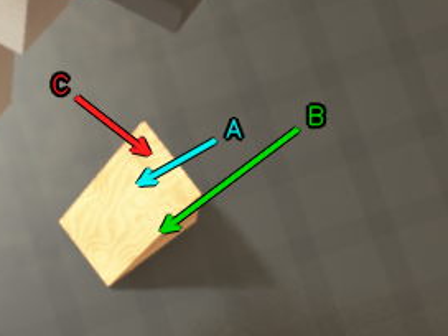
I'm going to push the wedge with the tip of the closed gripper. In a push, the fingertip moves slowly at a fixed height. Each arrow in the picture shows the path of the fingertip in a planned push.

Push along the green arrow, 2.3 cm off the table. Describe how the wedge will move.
It slides, and turns clockwise by about 40° (seen from above).
